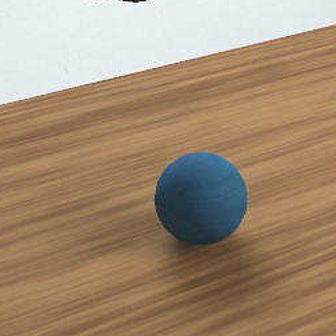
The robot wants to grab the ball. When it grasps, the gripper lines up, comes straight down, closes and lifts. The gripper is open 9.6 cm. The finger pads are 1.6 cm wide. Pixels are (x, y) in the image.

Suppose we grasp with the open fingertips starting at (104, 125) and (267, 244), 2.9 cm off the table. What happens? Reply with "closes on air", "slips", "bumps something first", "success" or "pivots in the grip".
slips
